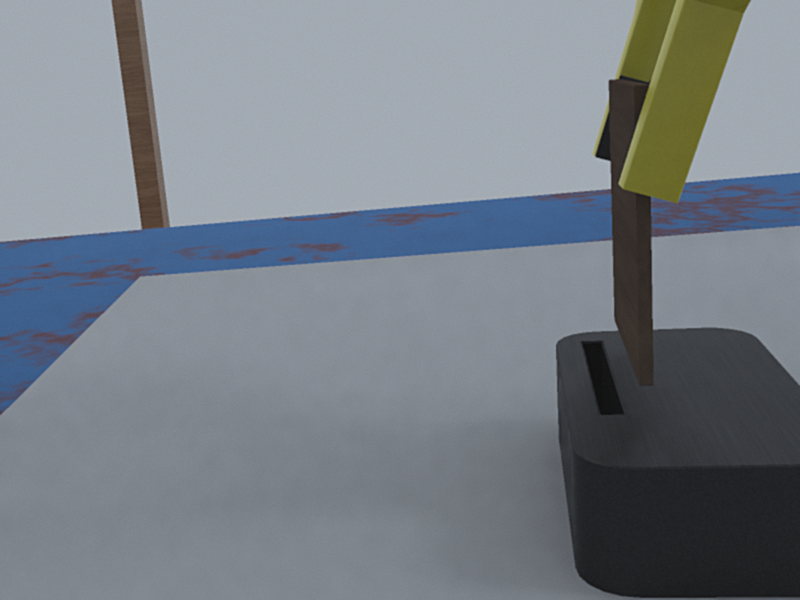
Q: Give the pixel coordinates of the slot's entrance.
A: (601, 373)
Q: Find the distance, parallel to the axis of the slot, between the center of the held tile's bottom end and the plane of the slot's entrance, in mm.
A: 5.2 mm
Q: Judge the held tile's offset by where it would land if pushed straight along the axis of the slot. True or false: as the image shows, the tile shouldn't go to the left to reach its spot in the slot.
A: False
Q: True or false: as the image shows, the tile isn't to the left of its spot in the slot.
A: True
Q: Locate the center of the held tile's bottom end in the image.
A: (631, 349)
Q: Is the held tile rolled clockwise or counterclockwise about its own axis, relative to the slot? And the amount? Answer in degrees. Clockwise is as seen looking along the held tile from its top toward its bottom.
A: 0°
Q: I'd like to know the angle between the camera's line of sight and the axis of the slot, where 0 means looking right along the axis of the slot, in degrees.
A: 72°
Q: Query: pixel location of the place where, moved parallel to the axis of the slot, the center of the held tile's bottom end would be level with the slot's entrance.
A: (632, 372)
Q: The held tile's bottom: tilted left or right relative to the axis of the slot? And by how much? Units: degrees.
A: 0°
